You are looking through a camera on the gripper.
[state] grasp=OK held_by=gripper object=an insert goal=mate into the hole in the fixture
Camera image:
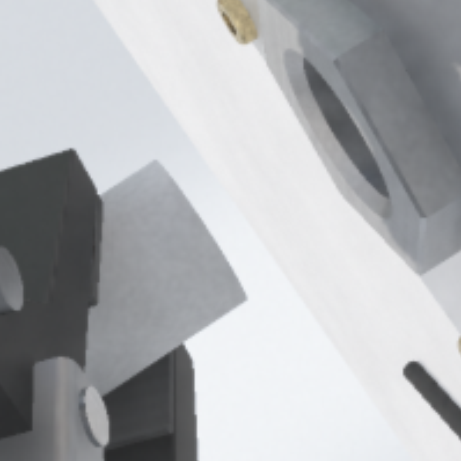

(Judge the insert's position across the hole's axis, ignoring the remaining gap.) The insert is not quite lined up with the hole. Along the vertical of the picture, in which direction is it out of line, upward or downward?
Downward
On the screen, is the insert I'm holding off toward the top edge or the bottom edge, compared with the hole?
bottom
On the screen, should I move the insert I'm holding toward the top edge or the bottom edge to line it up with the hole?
top
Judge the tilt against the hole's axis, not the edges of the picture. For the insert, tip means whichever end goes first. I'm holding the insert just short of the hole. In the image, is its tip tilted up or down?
Up
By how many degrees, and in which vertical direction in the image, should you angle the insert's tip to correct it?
1.8° down
